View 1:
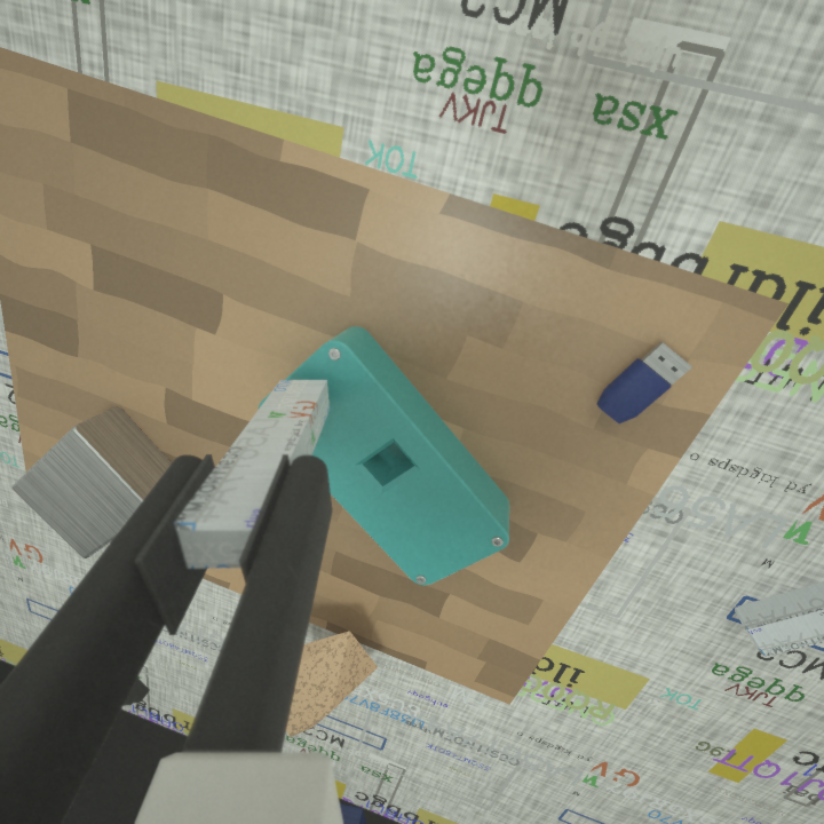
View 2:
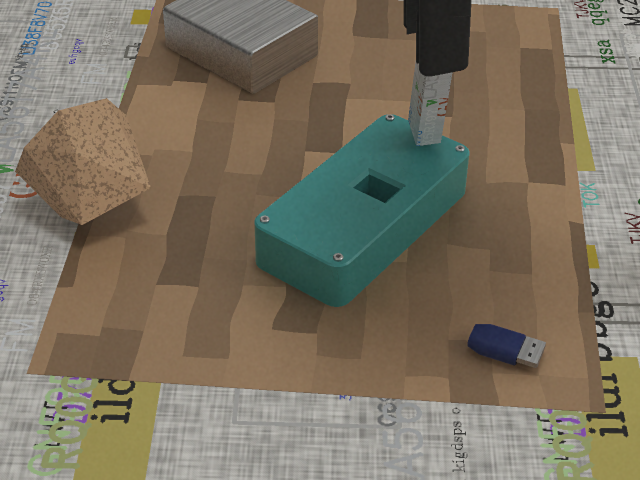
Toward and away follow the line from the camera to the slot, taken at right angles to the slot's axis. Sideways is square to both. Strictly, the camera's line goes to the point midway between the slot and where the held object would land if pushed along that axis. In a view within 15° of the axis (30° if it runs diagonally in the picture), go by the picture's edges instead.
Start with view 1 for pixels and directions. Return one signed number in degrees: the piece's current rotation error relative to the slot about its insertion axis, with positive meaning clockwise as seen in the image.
41
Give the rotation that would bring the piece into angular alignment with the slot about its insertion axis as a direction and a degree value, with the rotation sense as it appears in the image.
anticlockwise 41 deg
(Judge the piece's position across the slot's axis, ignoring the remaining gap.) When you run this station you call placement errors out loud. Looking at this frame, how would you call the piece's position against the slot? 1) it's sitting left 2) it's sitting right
1
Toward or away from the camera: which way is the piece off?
Toward the camera
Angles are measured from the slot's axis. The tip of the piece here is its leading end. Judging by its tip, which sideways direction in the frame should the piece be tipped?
Right
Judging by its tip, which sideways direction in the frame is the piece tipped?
Left
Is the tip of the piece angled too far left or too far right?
Too far left
